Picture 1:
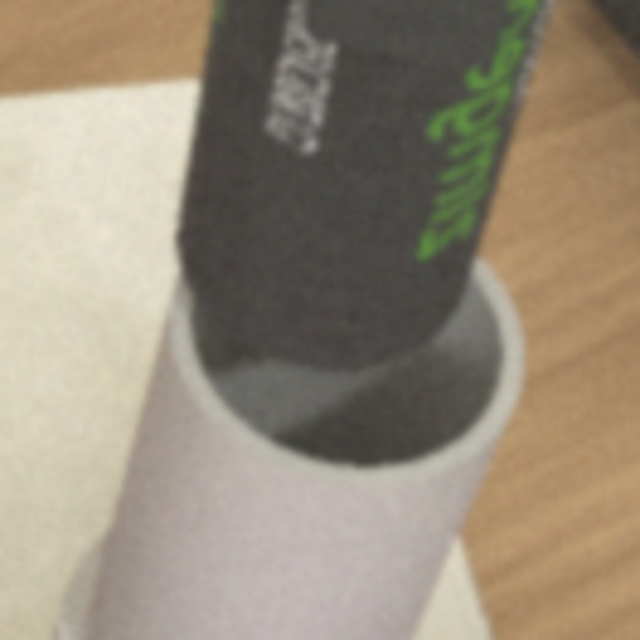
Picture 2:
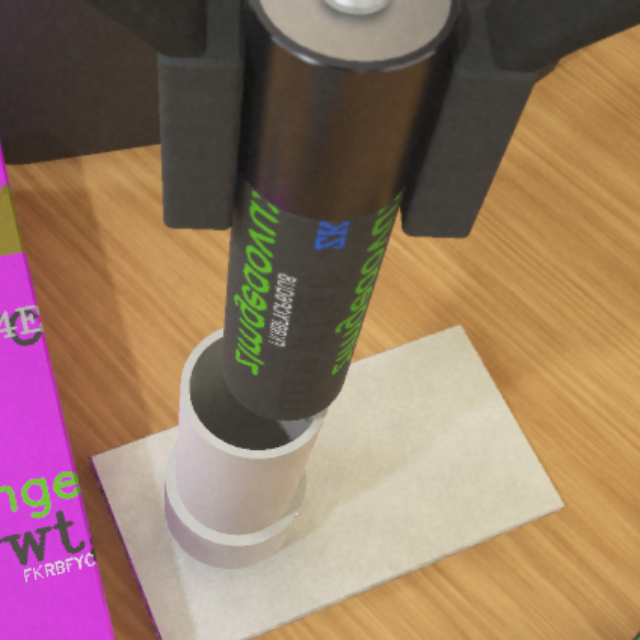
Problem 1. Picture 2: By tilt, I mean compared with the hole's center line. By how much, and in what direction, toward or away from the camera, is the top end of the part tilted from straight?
3° away from the camera

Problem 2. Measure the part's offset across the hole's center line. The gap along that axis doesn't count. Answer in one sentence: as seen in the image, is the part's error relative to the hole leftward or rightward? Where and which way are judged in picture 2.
Its error is rightward.

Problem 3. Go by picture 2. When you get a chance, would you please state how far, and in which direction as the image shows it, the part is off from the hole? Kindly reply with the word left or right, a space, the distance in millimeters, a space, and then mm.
right 3.2 mm

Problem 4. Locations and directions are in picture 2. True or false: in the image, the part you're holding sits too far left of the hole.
False

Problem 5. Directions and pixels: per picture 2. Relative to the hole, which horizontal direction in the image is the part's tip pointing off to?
Right

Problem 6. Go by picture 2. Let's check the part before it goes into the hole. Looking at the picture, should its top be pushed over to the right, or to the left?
Right

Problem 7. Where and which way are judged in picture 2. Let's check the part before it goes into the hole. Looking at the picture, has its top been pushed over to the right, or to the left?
Left

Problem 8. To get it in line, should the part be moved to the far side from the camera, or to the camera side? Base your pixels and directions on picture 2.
To the camera side, 3.4 mm.

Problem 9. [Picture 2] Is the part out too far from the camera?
Yes

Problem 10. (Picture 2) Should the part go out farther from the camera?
No
